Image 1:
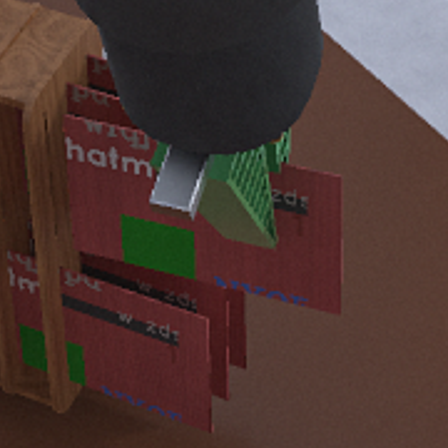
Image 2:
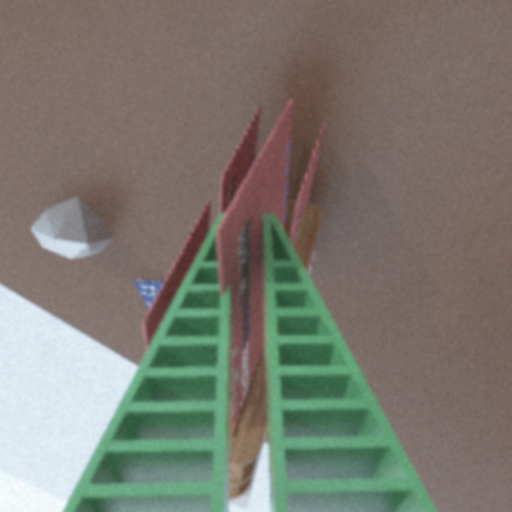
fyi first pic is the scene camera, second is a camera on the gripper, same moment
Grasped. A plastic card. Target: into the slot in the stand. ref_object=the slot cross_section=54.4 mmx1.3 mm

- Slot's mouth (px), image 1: (51, 176)
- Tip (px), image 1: (68, 183)
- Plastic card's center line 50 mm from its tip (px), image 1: (223, 219)
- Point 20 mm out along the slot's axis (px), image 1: (109, 195)
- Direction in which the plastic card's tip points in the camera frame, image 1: [-0.92, -0.15, 0.37]
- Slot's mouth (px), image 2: (254, 370)
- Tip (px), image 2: (256, 362)
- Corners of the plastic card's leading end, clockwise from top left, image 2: (275, 310), (277, 310), (234, 424), (231, 423)
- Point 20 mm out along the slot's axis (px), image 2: (260, 340)
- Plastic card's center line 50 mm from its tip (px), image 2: (258, 266)
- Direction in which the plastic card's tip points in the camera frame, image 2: [-0.02, 0.63, 0.78]
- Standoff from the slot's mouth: 6 mm
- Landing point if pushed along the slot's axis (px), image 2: (255, 370)
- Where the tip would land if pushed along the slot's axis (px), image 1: (50, 177)

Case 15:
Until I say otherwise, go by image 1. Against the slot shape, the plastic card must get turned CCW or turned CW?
CCW

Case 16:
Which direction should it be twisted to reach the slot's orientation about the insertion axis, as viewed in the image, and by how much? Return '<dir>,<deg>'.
counterclockwise,3

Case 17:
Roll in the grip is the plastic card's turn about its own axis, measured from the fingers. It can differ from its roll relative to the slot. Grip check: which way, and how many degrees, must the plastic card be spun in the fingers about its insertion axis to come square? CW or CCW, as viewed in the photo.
CCW 19°

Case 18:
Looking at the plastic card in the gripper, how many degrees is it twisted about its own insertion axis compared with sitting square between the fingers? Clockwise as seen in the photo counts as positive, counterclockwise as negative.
19°

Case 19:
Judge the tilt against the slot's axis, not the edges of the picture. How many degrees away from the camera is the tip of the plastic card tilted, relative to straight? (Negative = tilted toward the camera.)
-2°

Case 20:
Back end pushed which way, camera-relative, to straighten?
Toward the camera.

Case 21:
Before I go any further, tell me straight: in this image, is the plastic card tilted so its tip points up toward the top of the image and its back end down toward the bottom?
No

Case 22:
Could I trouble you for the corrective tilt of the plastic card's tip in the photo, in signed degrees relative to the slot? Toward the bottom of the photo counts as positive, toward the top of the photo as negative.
-5°

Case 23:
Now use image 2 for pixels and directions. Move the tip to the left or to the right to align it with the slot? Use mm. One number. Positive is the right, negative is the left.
0
